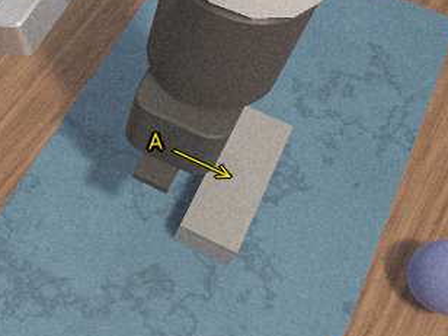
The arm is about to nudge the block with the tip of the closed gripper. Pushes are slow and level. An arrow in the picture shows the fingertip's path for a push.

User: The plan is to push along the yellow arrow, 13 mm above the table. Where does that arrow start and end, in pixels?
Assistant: From [174, 150] to [229, 176]

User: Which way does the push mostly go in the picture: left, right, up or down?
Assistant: right

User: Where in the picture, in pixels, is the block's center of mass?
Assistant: [234, 181]

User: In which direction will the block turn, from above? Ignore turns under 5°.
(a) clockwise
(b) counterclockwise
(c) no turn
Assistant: c
